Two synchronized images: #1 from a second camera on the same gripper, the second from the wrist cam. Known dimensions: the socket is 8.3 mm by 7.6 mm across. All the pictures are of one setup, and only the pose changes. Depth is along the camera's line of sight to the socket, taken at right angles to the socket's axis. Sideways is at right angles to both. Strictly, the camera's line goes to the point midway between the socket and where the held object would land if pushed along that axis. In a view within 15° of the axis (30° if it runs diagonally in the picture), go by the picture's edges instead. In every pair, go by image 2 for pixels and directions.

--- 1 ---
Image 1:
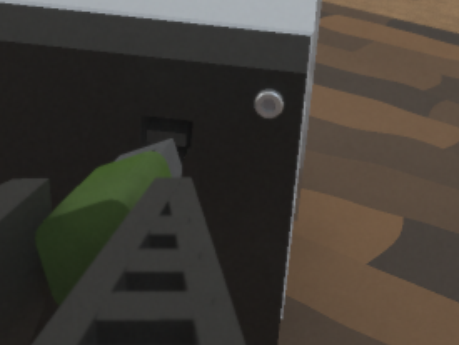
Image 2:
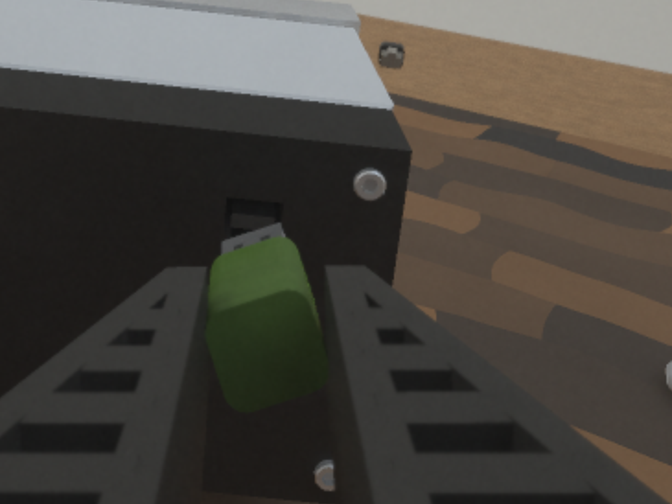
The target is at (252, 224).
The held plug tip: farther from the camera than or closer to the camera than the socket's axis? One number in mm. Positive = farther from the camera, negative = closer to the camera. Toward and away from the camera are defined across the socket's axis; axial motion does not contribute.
-1.0
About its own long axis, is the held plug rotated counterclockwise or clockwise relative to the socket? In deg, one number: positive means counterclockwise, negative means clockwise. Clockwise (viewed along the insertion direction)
+24
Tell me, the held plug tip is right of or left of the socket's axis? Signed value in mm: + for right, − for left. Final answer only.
+1.1
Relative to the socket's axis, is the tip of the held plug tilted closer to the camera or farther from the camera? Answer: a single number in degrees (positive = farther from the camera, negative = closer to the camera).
+11
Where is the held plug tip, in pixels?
(259, 257)
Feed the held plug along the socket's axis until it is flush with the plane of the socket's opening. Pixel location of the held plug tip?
(260, 218)

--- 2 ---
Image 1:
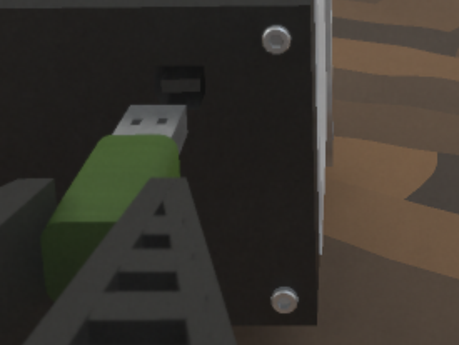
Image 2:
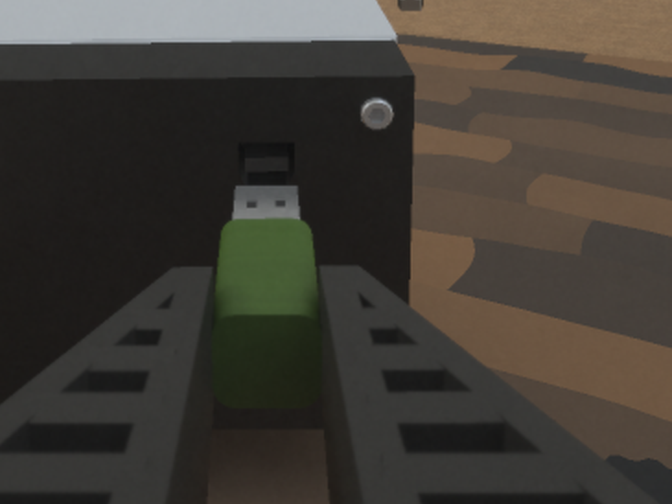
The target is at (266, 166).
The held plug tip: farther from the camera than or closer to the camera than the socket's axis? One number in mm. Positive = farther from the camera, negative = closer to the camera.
0.0
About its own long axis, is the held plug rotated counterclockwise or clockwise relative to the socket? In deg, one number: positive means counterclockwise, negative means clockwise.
0
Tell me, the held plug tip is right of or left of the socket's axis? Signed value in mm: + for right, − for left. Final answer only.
0.0
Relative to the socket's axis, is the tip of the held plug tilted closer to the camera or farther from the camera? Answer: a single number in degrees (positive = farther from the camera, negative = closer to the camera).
0
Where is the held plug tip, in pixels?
(266, 211)
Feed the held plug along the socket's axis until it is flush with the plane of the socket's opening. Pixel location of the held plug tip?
(266, 166)

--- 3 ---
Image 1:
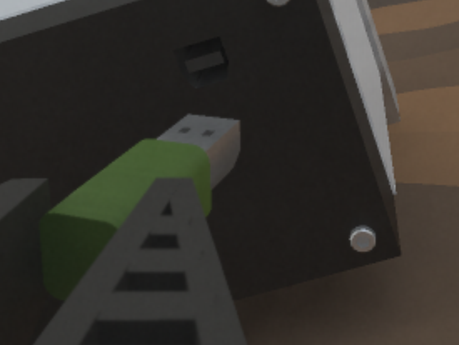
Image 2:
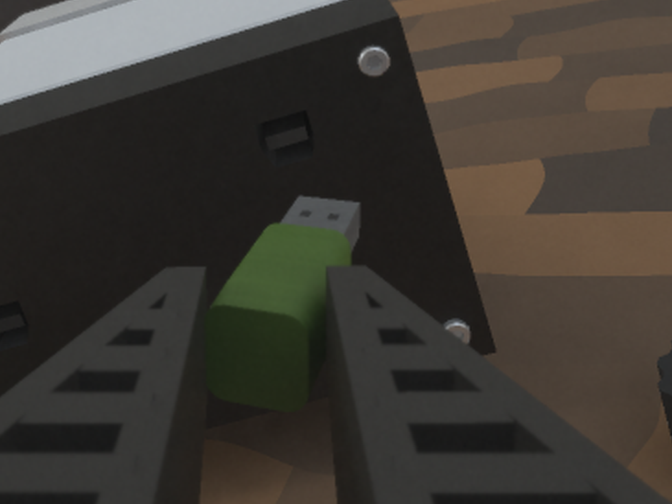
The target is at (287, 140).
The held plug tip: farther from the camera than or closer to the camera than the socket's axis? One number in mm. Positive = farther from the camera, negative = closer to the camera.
+4.1
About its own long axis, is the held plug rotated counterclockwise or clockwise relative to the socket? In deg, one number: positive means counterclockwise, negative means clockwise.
-17
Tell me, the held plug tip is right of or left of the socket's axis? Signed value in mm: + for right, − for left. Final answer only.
+4.6
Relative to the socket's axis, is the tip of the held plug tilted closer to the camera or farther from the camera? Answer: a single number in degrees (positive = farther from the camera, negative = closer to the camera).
+5
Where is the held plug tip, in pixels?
(329, 225)
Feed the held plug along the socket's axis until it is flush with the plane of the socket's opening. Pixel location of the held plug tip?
(319, 162)

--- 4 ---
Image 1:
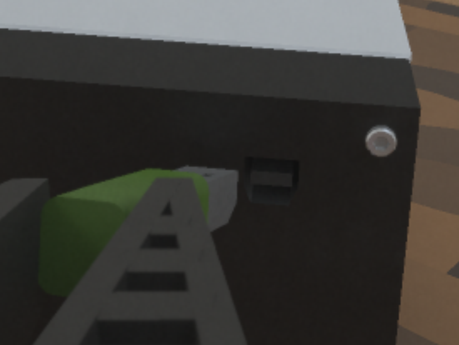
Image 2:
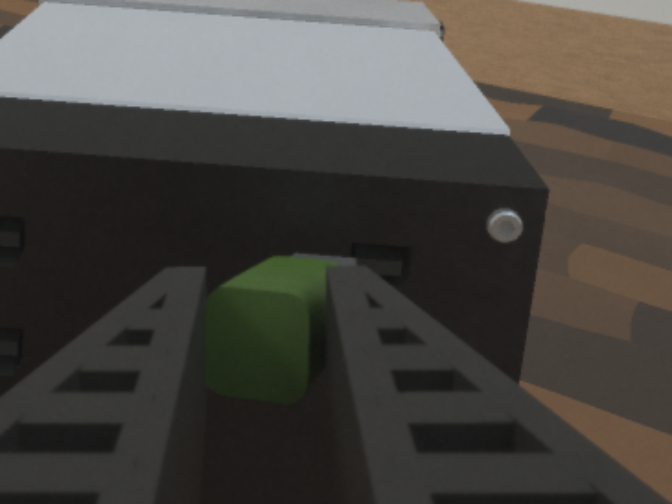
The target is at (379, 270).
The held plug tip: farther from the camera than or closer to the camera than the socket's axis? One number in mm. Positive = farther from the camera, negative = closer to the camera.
-3.3
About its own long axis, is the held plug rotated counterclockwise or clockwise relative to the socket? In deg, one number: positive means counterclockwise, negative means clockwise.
+5
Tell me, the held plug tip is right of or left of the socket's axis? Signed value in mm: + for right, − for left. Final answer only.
-7.4
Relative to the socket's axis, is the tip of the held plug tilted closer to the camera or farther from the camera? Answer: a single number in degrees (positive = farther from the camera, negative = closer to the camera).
+22
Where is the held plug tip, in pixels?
(325, 284)
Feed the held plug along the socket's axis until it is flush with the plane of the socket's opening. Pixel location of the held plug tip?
(321, 257)

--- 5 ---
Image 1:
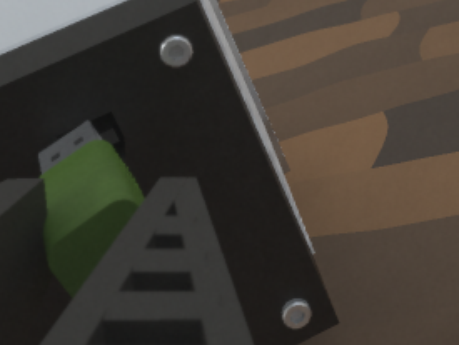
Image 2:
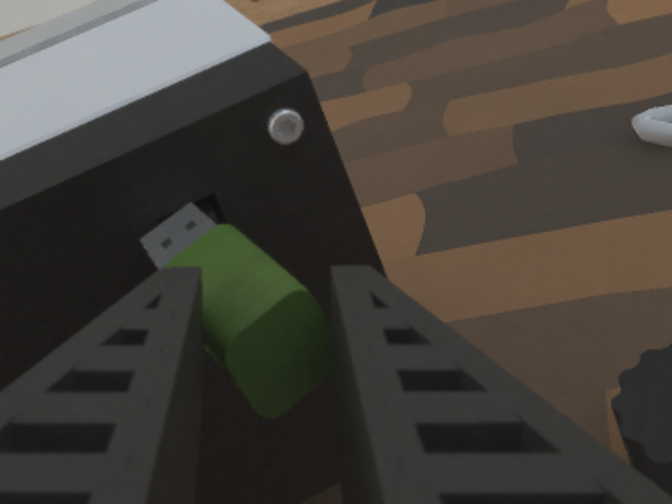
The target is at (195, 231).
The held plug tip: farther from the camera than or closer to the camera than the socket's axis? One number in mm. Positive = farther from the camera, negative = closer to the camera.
0.0
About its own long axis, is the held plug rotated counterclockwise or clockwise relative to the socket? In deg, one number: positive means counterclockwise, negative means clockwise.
+8
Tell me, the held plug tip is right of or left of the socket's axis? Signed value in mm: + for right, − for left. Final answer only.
-2.6
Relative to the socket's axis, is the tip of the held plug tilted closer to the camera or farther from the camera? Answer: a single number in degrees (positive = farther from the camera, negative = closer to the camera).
0
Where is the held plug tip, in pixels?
(178, 242)
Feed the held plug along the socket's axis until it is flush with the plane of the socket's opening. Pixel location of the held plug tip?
(177, 239)

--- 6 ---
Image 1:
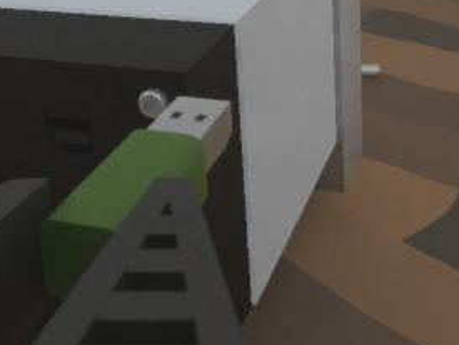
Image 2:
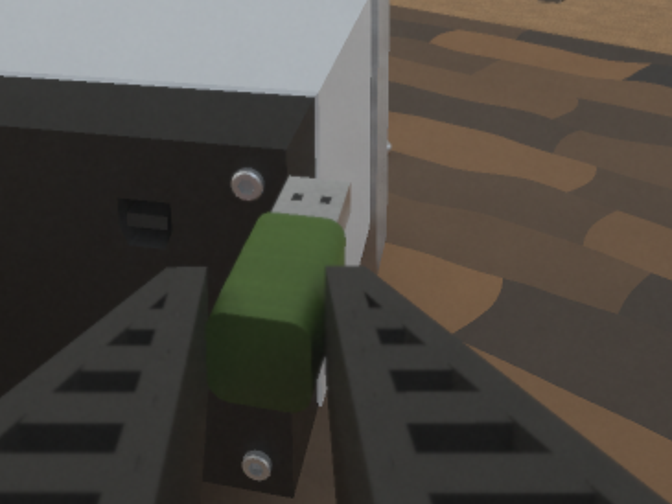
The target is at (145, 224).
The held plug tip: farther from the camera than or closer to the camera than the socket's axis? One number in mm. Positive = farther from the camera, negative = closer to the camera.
-21.5
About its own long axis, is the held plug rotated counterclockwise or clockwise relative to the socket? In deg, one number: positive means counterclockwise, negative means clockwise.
0
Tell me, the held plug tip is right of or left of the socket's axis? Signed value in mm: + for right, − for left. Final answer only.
+19.3
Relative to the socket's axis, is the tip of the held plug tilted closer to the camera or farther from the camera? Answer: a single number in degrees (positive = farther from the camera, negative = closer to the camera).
0
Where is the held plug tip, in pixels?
(320, 203)
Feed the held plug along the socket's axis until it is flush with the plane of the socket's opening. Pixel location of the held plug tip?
(328, 182)
